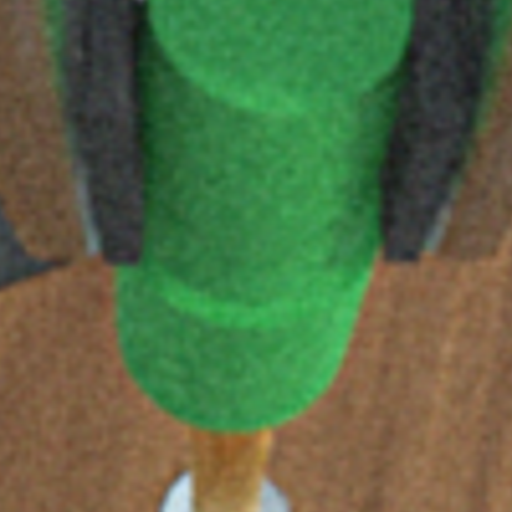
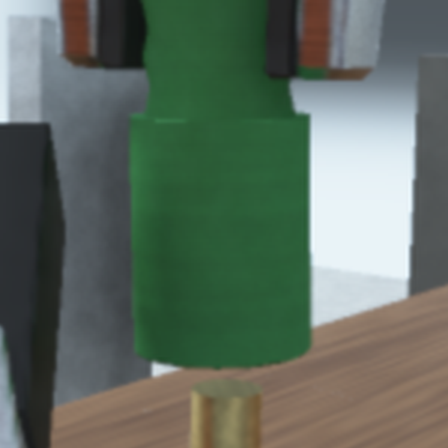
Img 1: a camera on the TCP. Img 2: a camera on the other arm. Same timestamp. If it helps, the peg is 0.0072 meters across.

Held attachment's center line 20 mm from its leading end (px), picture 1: x=247, y=218
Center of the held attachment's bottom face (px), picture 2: x=223, y=349

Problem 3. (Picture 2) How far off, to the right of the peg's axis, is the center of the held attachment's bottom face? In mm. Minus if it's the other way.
-0.5
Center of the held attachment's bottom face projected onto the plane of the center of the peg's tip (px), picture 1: x=231, y=343
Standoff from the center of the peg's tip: 4.3 mm
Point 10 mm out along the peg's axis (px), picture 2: x=229, y=290

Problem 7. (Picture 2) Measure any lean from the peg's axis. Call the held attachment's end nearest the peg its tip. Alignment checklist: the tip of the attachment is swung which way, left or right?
right
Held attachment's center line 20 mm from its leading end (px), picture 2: x=220, y=147
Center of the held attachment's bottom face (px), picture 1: x=231, y=324

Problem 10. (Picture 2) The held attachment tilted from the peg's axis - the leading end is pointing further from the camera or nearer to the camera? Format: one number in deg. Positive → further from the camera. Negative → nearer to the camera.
-1
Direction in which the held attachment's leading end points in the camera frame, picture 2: [0.00, 0.99, 0.15]
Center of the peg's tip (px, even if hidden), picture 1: x=231, y=358
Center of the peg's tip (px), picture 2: x=227, y=388
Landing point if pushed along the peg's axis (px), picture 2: x=222, y=391

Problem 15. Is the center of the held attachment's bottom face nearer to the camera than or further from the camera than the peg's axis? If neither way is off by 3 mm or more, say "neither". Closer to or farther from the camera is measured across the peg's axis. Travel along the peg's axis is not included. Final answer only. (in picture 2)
neither

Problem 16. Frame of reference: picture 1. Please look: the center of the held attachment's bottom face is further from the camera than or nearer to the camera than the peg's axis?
Further
